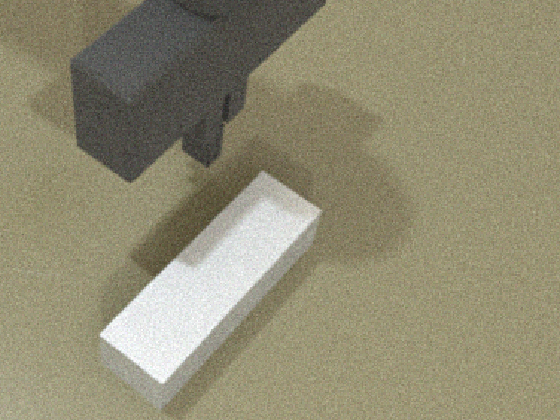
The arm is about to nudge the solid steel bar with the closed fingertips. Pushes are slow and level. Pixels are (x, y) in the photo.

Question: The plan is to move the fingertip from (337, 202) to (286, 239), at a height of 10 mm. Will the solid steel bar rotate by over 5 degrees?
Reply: No.
